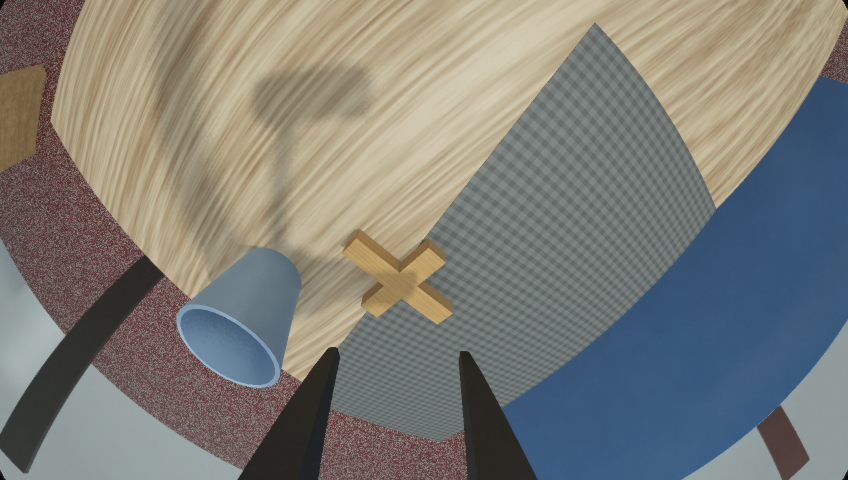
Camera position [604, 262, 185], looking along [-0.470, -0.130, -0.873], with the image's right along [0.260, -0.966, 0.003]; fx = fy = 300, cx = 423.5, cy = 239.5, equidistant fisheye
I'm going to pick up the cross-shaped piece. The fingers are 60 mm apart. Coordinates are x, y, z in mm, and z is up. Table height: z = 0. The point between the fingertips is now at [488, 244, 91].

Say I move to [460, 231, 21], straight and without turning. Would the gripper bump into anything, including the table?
No.

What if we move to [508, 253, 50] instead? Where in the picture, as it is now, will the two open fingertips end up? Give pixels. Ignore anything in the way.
[341, 269] and [448, 271]

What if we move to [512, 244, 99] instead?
[339, 332] and [479, 335]
